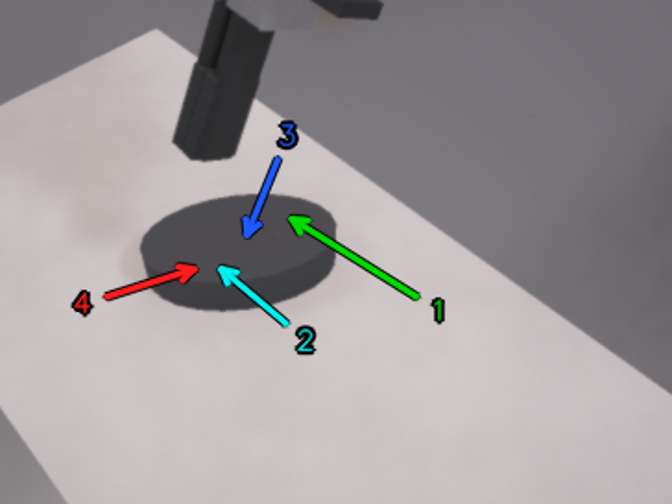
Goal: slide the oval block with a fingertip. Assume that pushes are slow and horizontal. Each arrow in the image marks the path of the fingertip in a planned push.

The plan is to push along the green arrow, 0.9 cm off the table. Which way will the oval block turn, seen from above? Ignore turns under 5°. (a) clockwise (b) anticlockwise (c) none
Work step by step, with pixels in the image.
The push goes from [416, 296] to [291, 218].
In the image, it goes mostly left.
The center of mass is at [240, 250].
The push's line passes above the center of mass.
Pushing left, above the center of mass, turns it counterclockwise.
Answer: b
